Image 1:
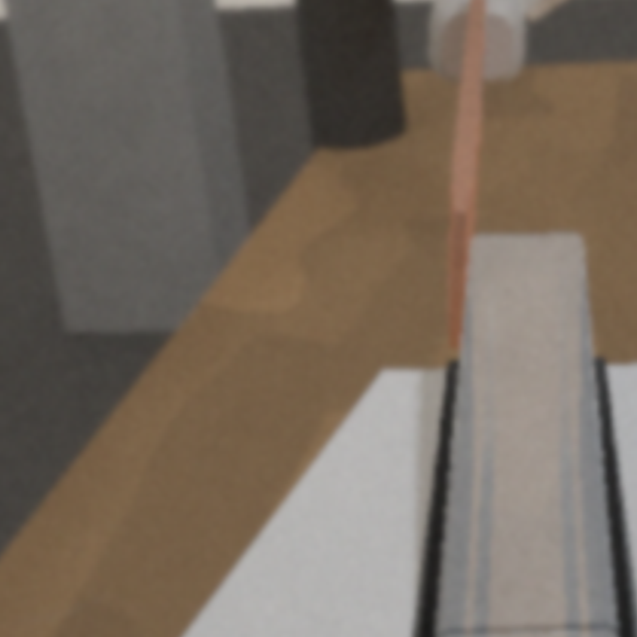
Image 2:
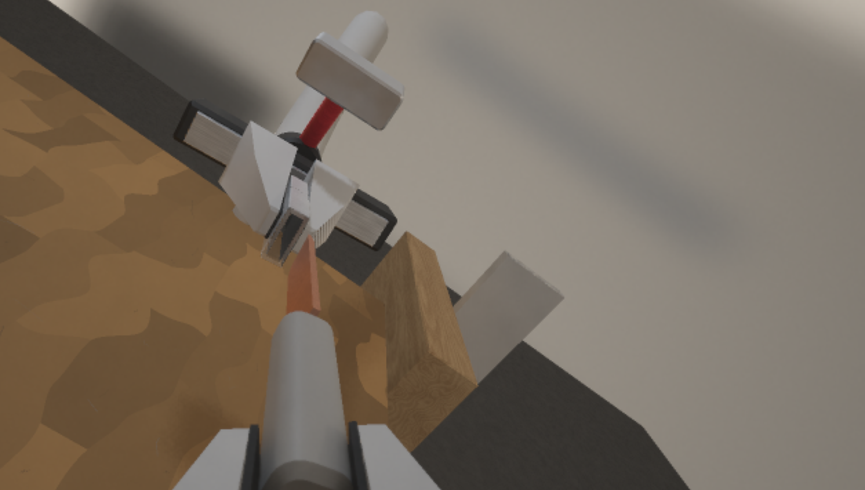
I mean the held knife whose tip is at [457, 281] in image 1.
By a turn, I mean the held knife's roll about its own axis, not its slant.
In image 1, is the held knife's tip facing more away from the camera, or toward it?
Toward
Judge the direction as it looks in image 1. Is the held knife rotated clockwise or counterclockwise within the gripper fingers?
Counterclockwise
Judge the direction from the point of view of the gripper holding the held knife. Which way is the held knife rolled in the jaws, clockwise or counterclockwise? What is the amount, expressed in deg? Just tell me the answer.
Clockwise, 27°
